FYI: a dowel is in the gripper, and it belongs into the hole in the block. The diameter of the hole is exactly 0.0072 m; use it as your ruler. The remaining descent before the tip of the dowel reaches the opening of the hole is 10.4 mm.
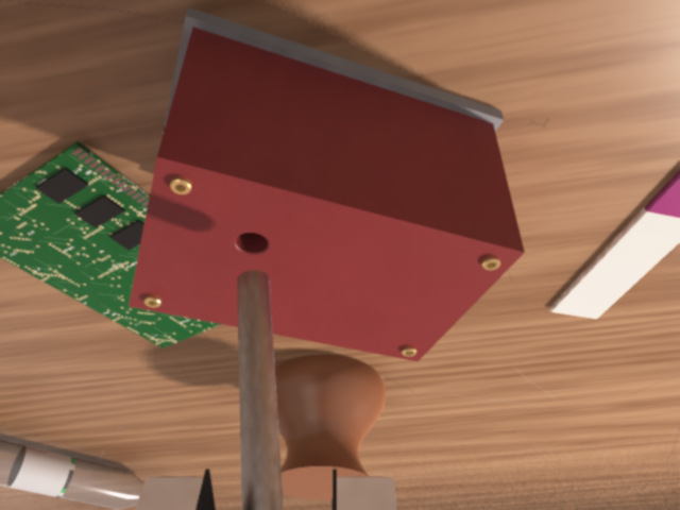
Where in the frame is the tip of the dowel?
[253, 279]
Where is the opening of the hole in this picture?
[251, 243]
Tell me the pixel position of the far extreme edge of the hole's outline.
[250, 253]
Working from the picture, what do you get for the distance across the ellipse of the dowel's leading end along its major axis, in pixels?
32
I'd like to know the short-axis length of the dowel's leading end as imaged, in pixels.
19
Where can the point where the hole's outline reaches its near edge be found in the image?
[253, 233]
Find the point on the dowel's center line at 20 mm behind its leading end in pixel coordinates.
[256, 364]
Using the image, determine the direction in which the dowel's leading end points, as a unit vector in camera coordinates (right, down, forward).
[-0.12, -0.79, 0.60]
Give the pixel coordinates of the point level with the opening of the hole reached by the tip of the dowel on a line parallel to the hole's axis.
[257, 242]
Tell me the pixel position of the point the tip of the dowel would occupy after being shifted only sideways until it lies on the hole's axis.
[247, 281]
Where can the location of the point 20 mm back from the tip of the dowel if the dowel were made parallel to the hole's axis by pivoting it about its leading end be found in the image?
[243, 364]
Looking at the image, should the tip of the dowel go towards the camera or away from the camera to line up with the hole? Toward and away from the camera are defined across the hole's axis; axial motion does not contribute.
Away
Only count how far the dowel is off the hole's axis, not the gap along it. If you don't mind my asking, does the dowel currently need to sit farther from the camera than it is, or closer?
farther
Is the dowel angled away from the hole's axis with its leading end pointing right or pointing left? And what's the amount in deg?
7° left
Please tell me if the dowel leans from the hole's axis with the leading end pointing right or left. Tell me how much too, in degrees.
7° left
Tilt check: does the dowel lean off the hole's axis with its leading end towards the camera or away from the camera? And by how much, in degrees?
0°
